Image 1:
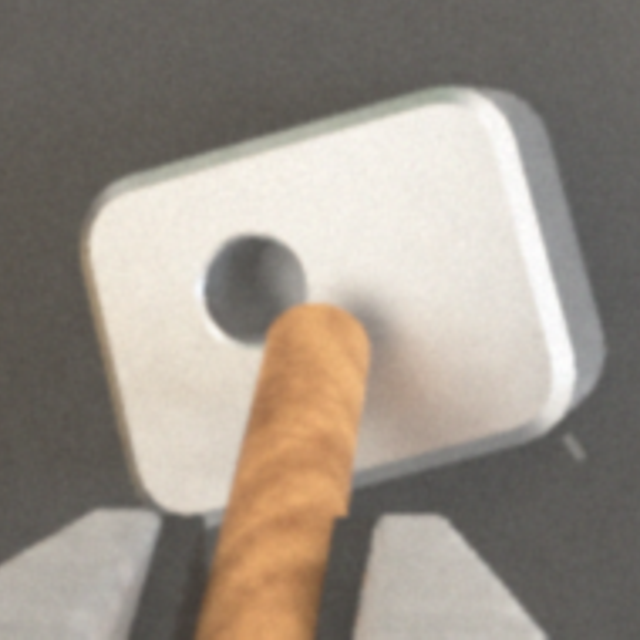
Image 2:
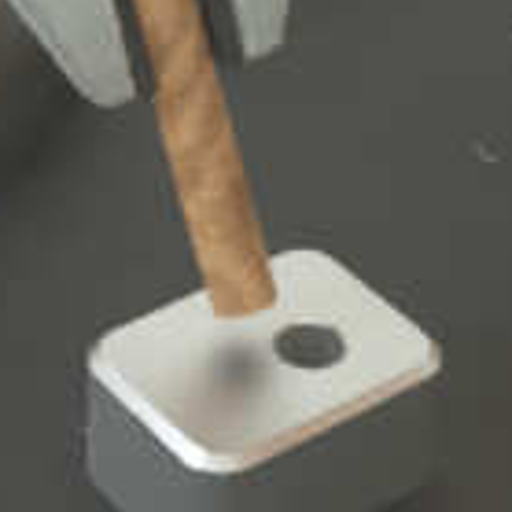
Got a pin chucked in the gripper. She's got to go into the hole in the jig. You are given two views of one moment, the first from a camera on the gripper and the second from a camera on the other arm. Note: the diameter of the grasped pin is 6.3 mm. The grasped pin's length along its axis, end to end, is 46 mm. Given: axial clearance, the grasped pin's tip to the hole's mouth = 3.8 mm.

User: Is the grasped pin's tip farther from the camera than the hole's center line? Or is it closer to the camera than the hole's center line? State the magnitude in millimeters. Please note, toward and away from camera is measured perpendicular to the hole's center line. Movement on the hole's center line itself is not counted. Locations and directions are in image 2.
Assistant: farther, 0.6 mm

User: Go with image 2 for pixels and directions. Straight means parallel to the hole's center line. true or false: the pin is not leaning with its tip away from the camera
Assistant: true

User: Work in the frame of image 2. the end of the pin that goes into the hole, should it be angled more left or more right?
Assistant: left

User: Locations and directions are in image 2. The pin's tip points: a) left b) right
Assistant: b

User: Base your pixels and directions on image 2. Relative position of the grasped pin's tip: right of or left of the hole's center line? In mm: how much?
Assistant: left, 6.1 mm

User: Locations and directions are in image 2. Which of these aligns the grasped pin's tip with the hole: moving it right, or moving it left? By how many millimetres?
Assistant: right, 6.1 mm
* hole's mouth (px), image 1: (251, 290)
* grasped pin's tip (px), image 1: (317, 350)
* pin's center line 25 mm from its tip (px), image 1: (266, 612)
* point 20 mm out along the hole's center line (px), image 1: (143, 319)
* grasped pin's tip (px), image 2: (245, 304)
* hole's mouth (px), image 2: (309, 344)
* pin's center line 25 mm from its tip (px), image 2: (174, 53)
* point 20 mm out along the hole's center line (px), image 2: (320, 172)
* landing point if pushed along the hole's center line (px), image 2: (244, 335)
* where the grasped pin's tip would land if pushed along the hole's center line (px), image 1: (333, 344)

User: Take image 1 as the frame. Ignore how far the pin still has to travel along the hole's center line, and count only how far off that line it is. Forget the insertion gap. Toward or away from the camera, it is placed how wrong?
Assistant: Too much toward the camera

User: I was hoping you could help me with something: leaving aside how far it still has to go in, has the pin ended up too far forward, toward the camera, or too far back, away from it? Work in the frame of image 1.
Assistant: forward
